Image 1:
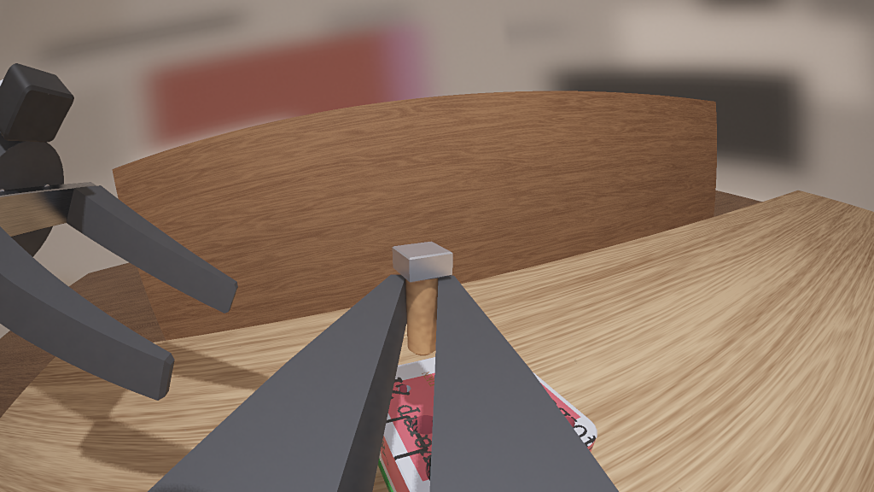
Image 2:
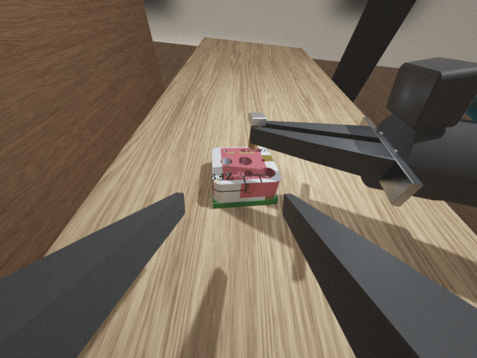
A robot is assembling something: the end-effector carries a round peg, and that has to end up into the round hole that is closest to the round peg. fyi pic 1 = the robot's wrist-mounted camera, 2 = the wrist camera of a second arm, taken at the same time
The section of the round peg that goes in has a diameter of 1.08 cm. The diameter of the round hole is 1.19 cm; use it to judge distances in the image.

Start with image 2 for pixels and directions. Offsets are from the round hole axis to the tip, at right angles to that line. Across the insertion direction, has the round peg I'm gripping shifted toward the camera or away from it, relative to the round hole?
It has shifted toward the camera.

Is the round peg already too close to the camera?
Yes

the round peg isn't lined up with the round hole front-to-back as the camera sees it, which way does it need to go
back, away from the camera
